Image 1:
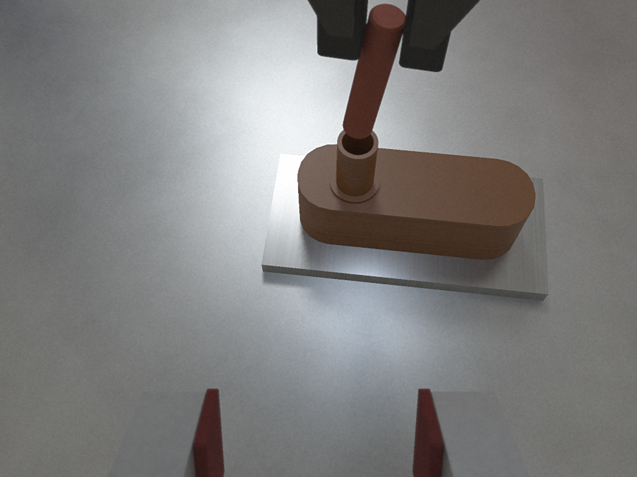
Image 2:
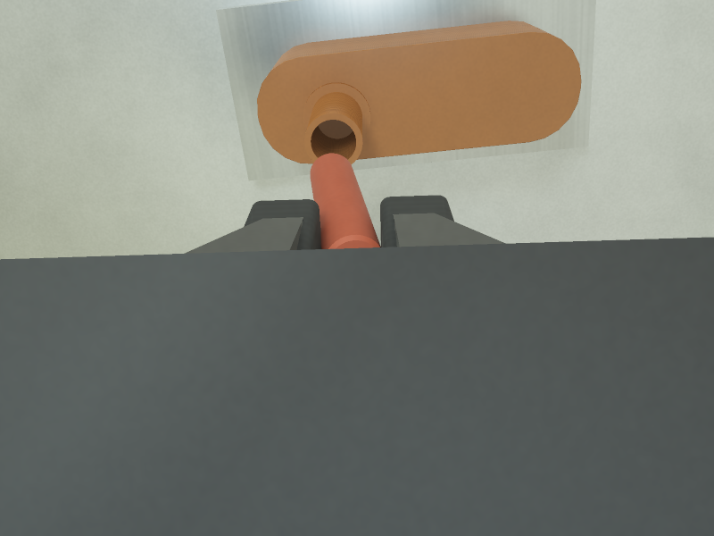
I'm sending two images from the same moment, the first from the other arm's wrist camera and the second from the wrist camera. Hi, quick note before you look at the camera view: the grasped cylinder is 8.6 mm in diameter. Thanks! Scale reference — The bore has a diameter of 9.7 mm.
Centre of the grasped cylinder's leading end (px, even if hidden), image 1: [357, 127]
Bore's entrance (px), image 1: [357, 141]
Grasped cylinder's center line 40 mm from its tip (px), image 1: [386, 22]
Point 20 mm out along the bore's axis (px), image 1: [361, 98]
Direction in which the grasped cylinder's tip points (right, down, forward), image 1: [-0.11, 0.44, 0.89]
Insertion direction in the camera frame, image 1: [0.01, 0.46, 0.89]
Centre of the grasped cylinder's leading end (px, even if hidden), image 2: [331, 173]
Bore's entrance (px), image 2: [333, 142]
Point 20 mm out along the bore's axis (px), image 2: [329, 172]
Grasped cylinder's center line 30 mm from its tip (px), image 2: [346, 231]
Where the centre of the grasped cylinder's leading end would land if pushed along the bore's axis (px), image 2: [333, 156]
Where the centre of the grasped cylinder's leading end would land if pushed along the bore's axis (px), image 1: [355, 150]
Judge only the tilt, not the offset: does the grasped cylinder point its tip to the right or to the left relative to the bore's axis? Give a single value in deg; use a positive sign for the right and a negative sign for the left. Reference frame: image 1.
-7
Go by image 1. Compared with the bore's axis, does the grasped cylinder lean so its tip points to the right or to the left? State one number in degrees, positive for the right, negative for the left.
-7
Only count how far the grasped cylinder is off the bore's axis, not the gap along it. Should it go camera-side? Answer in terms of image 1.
No.
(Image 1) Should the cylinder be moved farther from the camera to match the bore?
Yes
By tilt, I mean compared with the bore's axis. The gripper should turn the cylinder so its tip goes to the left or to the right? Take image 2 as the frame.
So the tip goes to the right.
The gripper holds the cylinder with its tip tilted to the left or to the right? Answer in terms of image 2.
The tip is tilted to the left.
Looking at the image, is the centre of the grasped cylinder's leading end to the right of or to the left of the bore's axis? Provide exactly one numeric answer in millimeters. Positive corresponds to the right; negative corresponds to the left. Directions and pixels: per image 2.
0
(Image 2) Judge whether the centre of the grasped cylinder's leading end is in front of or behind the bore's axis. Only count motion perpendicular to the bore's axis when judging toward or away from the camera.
Behind
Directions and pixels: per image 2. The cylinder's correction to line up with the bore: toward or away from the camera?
Toward
